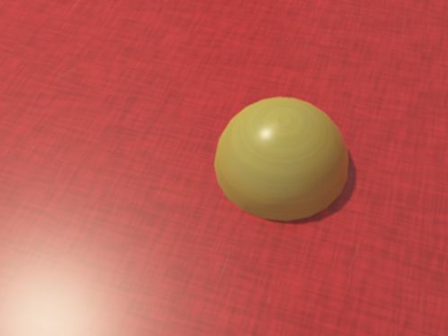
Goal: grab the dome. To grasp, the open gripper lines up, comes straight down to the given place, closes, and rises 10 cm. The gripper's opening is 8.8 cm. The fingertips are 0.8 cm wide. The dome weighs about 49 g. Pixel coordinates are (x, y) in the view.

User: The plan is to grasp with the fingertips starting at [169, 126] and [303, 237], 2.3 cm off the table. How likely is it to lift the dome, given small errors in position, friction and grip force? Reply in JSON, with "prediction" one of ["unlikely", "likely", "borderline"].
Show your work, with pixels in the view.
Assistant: Way in: clear.
Between the pads: nothing. They close 0.6 cm to the side of it.
Answer: {"prediction": "unlikely"}
